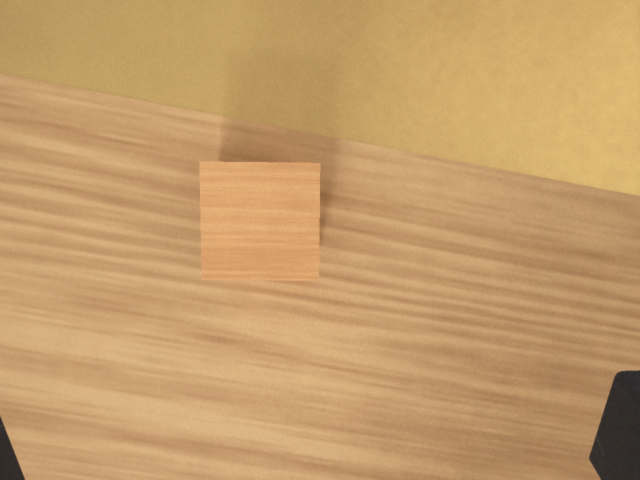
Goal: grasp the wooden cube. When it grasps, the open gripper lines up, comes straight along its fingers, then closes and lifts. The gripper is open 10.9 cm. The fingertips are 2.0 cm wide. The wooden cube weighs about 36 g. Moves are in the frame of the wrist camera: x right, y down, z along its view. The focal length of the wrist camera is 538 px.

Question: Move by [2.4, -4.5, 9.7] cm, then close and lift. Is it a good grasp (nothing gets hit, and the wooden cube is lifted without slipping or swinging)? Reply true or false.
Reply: false

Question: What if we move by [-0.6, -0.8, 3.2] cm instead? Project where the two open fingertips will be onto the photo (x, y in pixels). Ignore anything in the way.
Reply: [60, 358] and [507, 343]
